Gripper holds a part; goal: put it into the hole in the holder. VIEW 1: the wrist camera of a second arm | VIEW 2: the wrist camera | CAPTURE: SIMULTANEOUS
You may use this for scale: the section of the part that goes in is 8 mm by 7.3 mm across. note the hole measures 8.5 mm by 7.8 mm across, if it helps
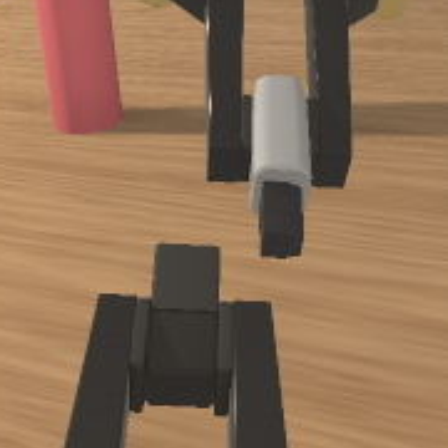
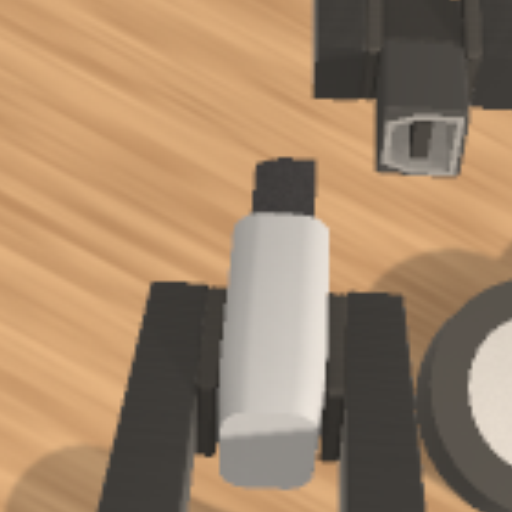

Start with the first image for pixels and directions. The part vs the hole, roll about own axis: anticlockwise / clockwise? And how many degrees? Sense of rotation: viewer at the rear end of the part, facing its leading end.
0 degrees
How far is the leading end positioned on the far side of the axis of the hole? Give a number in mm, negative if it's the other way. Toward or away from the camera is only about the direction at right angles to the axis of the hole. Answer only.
2.6
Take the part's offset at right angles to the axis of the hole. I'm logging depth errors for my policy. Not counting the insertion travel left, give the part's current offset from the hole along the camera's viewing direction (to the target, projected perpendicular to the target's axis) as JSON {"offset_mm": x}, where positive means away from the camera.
{"offset_mm": 2.6}
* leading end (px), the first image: (282, 246)
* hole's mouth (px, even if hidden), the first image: (187, 263)
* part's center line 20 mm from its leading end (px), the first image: (279, 162)
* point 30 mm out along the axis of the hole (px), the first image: (194, 137)
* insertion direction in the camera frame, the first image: [-0.02, 0.71, -0.70]
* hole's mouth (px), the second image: (421, 145)
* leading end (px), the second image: (285, 179)
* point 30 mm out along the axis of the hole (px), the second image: (431, 339)
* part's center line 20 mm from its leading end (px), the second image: (276, 310)
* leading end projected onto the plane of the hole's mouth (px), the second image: (287, 145)
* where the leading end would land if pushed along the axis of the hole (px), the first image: (283, 273)
